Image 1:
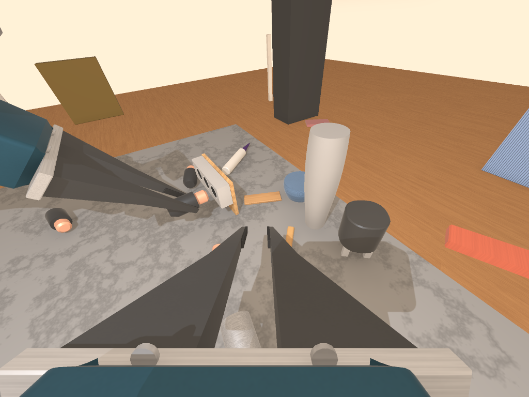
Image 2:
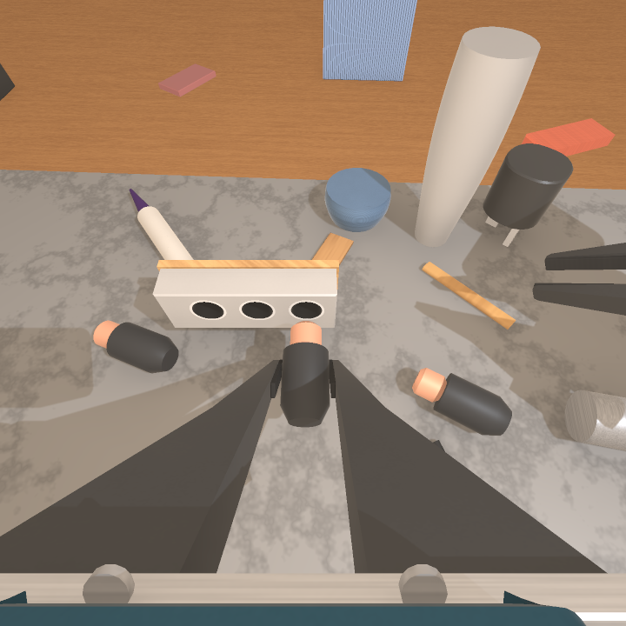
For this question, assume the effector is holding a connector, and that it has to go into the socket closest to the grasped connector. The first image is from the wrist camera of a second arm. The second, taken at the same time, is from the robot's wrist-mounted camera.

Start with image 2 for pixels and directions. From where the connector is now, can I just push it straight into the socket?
Yes. It's lined up and straight, so slide it straight in.
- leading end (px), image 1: x=206, y=194
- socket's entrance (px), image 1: x=213, y=191
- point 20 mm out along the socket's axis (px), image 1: x=197, y=198
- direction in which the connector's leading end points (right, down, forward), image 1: [0.82, -0.41, 0.40]
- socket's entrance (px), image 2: x=306, y=310
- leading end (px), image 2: x=306, y=326
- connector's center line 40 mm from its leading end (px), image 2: x=305, y=409
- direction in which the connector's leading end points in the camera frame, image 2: [-0.01, -0.84, 0.54]
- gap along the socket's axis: 9.0 mm
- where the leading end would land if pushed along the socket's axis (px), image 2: x=306, y=310
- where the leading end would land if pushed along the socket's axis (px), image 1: x=213, y=191
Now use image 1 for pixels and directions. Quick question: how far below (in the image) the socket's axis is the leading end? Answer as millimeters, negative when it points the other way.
-0.1
